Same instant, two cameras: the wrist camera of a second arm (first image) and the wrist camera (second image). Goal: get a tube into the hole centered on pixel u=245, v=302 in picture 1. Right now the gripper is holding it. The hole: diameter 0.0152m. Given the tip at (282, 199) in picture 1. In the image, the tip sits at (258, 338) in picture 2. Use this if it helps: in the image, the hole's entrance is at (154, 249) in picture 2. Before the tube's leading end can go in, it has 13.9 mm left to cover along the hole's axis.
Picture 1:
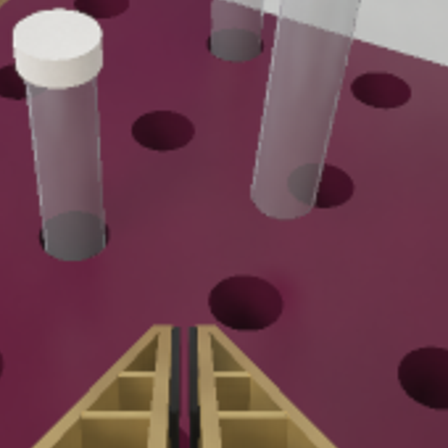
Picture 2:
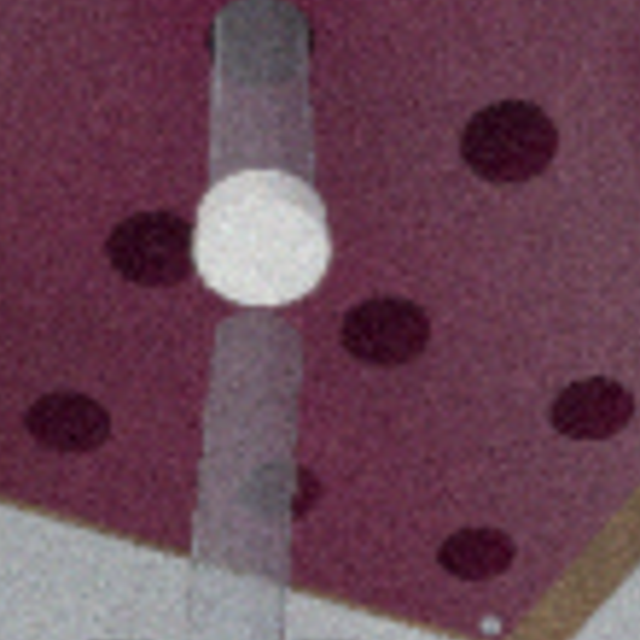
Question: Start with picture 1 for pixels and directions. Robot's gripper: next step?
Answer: Tilt the tube's back end 2° left and 3° farther from the camera, pivoting on its tip. Move the tube 4.9 mm left and 16.6 mm closer to the camera. Then guide it straight in.

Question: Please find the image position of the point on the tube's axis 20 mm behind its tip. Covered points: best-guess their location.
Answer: (296, 123)

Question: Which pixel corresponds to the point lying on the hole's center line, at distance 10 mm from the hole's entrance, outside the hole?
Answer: (249, 268)

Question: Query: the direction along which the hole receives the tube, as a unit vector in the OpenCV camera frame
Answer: [-0.02, 0.65, 0.76]

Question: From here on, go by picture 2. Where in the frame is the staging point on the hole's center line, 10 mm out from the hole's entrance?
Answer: (151, 289)

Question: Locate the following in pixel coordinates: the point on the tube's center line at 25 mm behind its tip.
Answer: (248, 459)

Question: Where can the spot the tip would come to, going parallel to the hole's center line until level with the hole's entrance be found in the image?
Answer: (258, 281)

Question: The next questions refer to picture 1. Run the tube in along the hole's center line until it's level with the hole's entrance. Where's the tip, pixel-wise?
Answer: (276, 247)
